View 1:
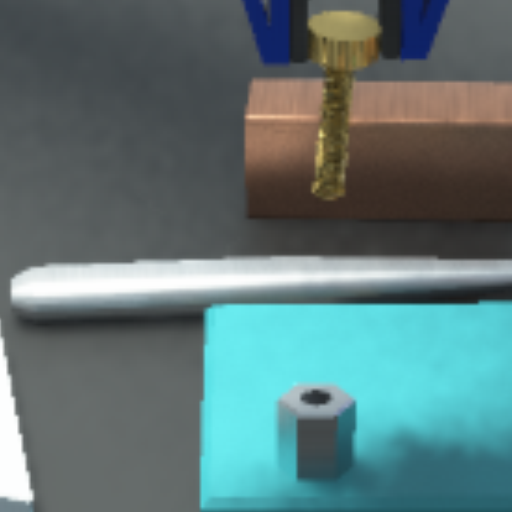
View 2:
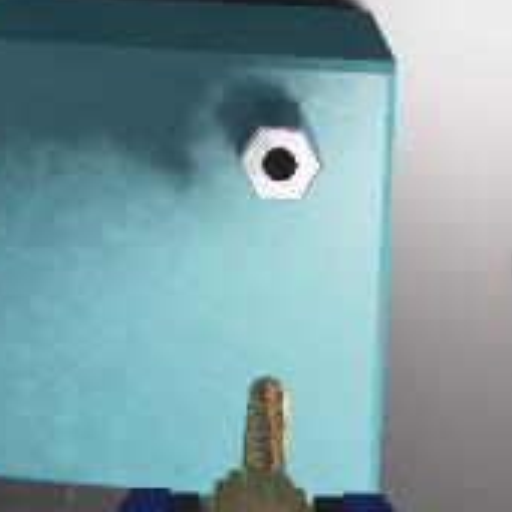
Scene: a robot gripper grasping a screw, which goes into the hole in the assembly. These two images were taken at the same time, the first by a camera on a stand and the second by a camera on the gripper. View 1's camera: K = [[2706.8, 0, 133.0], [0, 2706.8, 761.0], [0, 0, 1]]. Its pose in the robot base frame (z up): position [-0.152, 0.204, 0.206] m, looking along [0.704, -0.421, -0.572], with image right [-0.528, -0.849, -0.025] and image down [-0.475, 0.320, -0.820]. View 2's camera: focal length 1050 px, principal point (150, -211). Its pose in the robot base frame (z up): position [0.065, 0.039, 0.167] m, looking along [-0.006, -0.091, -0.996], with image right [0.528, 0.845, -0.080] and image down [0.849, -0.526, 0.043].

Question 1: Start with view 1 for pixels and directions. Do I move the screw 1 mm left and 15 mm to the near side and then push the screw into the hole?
No. Tilt the screw's back end 4 deg left and 3 deg to the far side, pivoting on its leading end. Then make that move, and slide it straight in.
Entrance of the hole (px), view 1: (316, 397)
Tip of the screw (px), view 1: (328, 192)
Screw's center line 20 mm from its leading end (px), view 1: (341, 50)
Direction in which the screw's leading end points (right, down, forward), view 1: [-0.04, 0.78, 0.62]
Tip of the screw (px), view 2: (267, 394)
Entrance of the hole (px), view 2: (279, 164)
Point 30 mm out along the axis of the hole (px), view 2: (293, 291)
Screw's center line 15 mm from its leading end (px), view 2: (261, 488)
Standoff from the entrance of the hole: 23 mm
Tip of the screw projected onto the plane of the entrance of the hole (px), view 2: (262, 281)
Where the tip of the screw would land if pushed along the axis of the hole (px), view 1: (325, 347)
